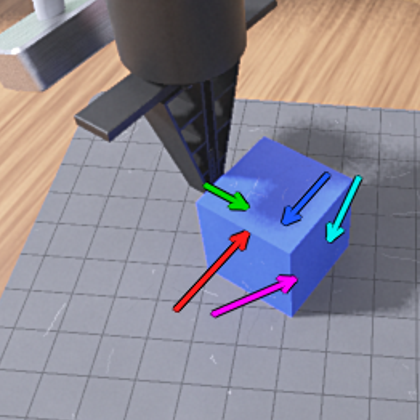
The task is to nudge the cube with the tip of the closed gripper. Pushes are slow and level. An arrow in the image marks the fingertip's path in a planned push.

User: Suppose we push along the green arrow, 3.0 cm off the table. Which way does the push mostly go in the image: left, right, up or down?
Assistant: right

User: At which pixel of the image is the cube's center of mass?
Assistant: [277, 225]

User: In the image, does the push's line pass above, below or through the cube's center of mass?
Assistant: Through it

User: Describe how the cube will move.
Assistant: It slides along with almost no turn.
